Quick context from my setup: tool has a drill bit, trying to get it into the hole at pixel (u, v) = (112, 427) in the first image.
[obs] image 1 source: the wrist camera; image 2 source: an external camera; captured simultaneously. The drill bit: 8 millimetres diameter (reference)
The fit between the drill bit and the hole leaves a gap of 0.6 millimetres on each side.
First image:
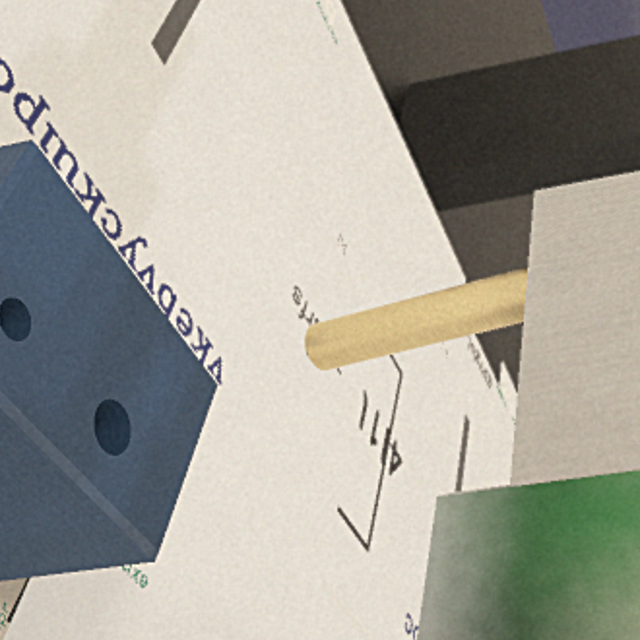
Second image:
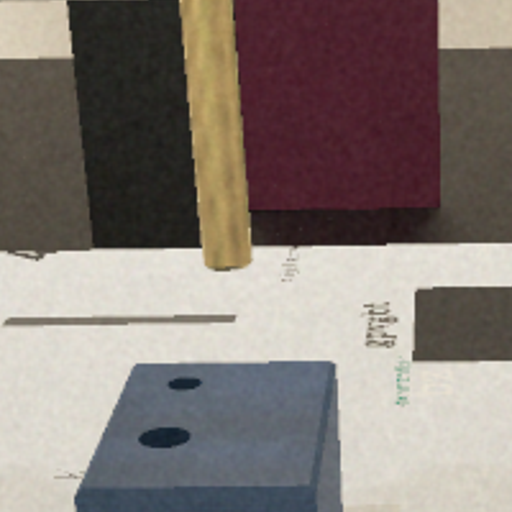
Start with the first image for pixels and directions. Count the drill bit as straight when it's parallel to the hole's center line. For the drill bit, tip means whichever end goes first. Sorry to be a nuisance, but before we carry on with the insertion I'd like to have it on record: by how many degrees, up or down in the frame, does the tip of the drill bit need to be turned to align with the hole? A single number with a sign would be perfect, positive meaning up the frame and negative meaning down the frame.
+4°
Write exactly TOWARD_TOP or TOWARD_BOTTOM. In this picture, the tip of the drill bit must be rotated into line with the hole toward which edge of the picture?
TOWARD_TOP
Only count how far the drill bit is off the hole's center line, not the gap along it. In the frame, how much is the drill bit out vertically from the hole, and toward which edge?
7 mm, toward the top edge
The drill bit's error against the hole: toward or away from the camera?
Away
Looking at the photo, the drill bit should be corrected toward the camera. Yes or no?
Yes
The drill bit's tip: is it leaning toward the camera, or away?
away
